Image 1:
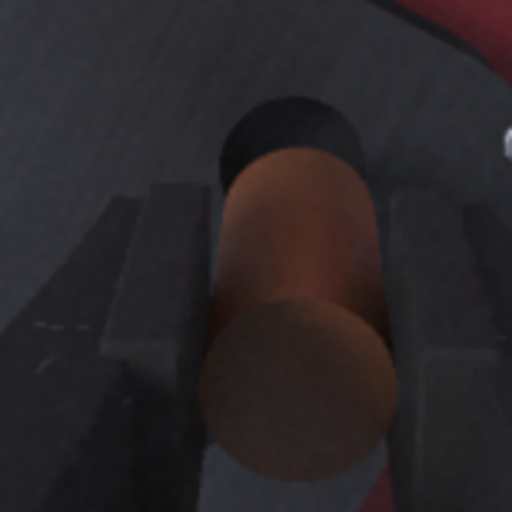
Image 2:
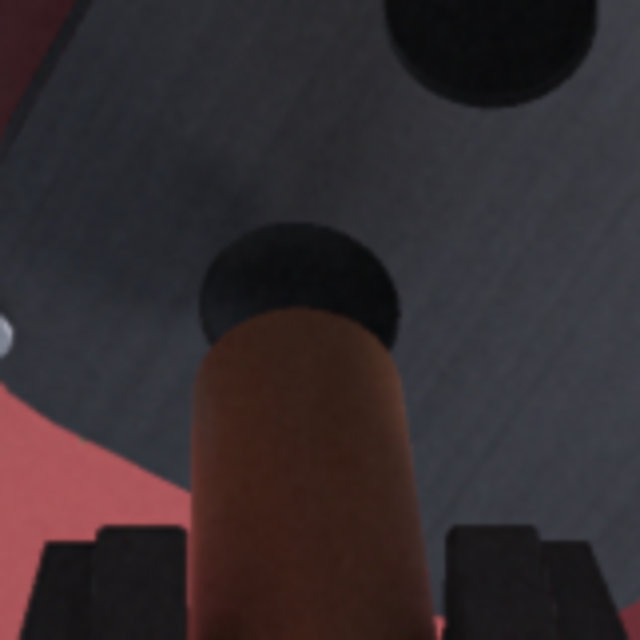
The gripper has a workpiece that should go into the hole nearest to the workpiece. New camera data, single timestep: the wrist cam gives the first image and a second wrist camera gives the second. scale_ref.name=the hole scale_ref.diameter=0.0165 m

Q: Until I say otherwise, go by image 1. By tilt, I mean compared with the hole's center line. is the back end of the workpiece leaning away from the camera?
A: no

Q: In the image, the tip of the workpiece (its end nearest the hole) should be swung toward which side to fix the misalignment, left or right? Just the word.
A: left

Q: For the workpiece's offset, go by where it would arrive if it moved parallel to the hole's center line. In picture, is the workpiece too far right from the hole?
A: No

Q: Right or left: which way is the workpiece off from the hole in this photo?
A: It's off to the left.

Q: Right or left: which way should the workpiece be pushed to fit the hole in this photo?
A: It should be pushed to the right.

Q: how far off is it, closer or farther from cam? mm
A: farther, 1 mm
